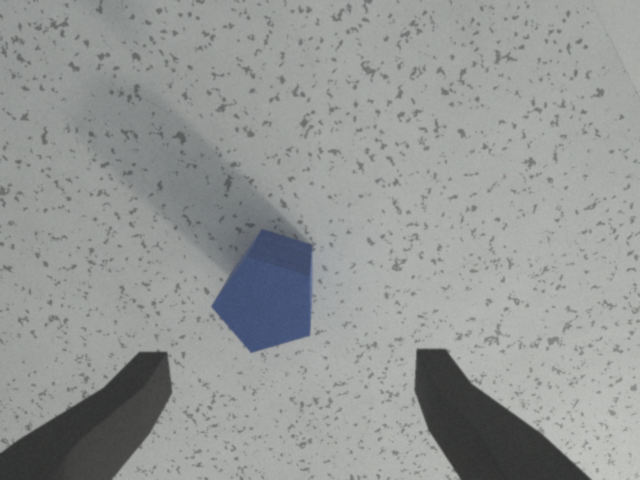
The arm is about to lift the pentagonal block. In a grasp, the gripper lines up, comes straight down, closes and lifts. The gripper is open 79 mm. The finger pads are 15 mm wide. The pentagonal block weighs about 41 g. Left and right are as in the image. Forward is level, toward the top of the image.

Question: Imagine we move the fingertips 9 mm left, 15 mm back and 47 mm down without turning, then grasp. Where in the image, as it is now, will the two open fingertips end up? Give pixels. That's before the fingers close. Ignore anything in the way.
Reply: (188, 342) and (368, 340)

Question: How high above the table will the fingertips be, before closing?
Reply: 26 mm

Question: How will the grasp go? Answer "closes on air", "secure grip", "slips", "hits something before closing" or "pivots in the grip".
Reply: slips
